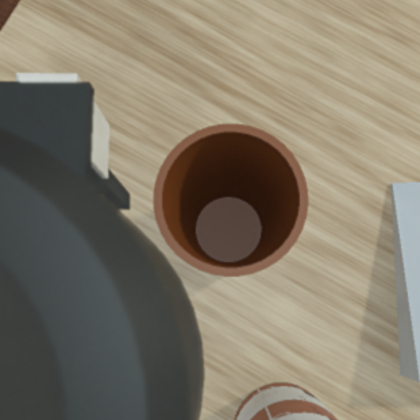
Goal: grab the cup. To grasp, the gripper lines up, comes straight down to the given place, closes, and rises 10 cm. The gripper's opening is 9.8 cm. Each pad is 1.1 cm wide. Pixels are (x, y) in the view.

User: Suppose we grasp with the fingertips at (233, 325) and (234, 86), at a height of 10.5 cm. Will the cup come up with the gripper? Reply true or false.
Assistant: true
